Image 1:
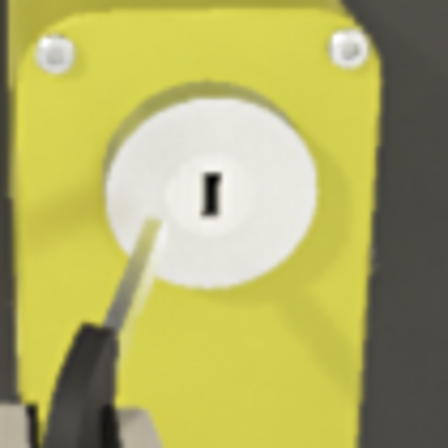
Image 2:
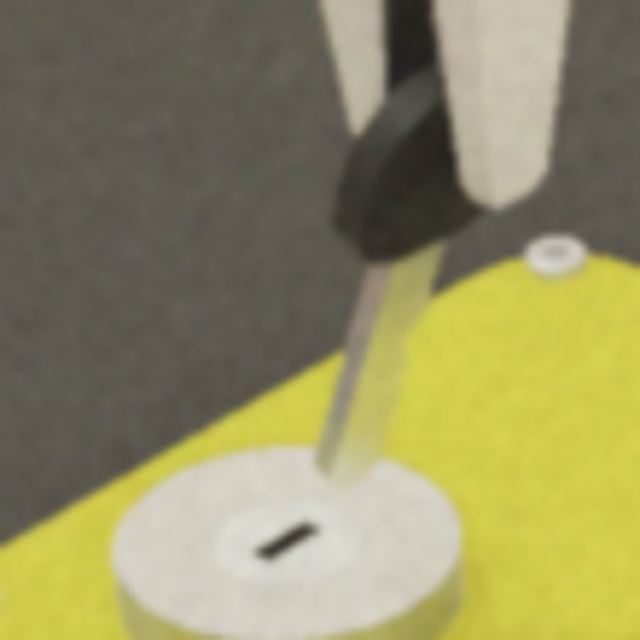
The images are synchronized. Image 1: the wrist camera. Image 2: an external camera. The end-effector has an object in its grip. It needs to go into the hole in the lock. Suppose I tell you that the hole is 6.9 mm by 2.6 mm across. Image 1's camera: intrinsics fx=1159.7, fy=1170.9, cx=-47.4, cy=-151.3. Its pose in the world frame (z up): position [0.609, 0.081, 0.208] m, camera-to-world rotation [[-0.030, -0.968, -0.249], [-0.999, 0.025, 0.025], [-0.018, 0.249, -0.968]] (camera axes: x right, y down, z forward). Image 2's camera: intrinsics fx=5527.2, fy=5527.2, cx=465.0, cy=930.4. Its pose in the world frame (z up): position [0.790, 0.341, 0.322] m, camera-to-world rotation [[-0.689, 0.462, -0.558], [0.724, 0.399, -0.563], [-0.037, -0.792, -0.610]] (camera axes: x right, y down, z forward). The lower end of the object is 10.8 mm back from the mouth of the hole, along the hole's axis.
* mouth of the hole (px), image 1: (211, 195)
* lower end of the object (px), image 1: (158, 228)
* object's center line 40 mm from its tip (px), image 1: (77, 437)
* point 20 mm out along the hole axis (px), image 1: (242, 281)
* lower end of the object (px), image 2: (342, 481)
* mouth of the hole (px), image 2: (287, 541)
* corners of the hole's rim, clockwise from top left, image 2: (247, 553), (304, 519), (326, 529), (269, 564)
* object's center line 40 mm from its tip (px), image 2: (442, 142)
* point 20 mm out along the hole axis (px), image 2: (273, 342)
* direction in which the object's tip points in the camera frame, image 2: [-0.21, 0.60, 0.77]
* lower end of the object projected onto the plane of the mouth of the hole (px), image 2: (349, 588)
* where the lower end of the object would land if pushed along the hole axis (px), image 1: (146, 185)
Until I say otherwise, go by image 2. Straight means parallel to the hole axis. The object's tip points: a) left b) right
a
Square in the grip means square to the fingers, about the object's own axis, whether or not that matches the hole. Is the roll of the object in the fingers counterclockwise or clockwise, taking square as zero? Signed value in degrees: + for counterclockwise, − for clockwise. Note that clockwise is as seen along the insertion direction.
0
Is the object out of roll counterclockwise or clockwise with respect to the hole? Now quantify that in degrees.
clockwise, 2 degrees
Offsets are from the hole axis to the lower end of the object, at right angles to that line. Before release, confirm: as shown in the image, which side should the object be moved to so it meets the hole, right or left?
Left
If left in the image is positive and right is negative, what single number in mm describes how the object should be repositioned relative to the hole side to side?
+5 mm
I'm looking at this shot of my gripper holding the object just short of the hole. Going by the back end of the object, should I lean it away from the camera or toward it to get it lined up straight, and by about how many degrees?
Away from the camera, 15°
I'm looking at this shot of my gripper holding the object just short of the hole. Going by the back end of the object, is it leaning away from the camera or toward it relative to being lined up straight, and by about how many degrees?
Toward the camera, 15°
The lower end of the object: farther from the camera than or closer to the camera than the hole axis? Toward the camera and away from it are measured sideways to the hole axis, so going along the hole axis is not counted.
closer
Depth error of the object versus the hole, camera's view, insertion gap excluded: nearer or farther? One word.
nearer
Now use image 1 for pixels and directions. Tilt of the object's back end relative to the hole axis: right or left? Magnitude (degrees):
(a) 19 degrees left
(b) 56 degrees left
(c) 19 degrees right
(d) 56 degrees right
a
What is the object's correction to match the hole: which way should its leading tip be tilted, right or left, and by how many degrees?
Left, 19 degrees
